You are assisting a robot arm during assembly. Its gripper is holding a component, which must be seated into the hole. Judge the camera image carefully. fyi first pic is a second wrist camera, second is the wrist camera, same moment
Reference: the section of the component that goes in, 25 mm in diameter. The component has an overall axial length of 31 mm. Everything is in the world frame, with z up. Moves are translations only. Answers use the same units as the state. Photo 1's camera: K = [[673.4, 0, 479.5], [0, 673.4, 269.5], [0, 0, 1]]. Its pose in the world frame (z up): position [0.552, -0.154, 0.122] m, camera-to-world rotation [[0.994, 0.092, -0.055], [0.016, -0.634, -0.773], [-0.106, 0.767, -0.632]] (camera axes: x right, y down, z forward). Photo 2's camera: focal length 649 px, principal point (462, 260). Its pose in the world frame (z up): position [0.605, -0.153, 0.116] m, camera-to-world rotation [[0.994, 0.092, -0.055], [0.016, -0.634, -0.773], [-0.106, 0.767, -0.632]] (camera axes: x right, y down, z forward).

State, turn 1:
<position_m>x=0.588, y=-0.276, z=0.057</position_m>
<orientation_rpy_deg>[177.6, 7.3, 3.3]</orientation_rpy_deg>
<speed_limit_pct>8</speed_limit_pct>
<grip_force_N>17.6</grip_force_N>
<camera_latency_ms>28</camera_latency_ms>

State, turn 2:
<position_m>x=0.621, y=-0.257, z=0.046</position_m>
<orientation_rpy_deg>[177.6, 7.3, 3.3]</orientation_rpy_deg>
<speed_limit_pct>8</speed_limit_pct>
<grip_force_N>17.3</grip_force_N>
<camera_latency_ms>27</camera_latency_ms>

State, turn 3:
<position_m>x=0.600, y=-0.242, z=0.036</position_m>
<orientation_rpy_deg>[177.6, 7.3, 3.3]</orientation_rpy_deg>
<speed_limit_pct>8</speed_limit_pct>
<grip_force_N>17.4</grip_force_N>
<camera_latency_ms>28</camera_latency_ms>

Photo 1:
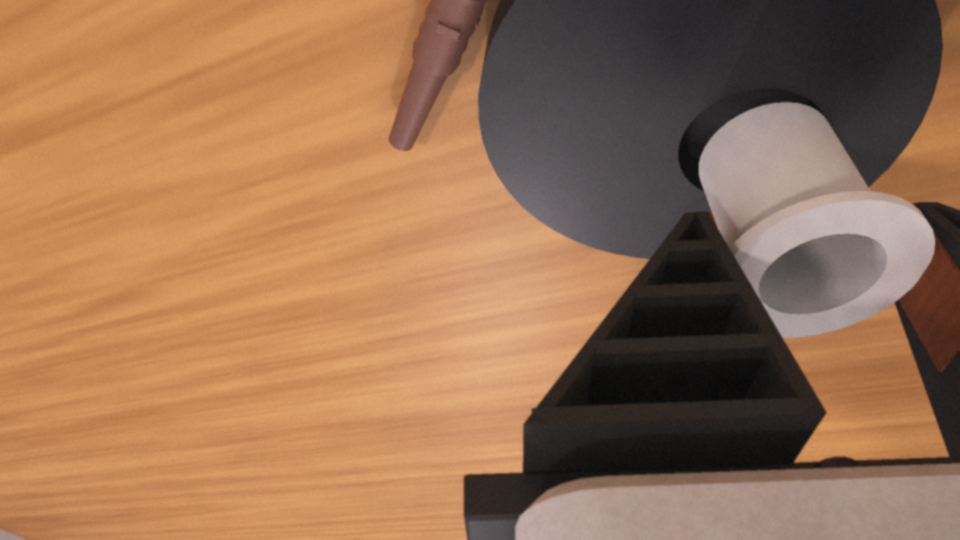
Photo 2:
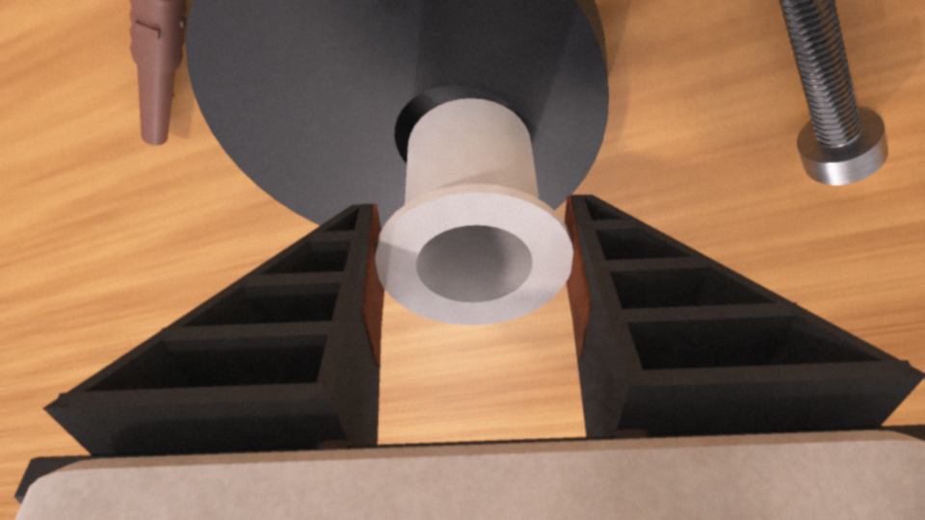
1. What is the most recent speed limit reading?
8%
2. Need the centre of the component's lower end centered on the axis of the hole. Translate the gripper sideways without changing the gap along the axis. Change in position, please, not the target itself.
x=-0.002, y=0.000, z=0.000
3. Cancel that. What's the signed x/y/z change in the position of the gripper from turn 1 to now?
x=0.012, y=0.034, z=-0.021
